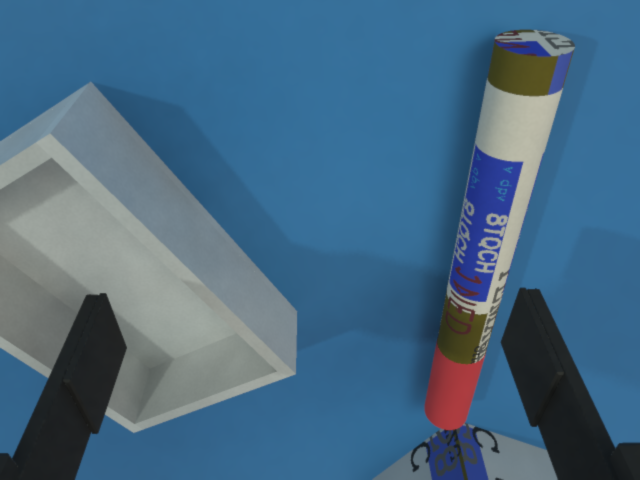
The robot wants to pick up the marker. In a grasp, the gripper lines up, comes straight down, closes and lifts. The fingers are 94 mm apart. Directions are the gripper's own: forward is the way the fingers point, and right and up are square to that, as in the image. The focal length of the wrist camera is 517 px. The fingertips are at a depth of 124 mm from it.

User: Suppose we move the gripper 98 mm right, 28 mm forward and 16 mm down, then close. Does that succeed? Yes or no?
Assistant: No
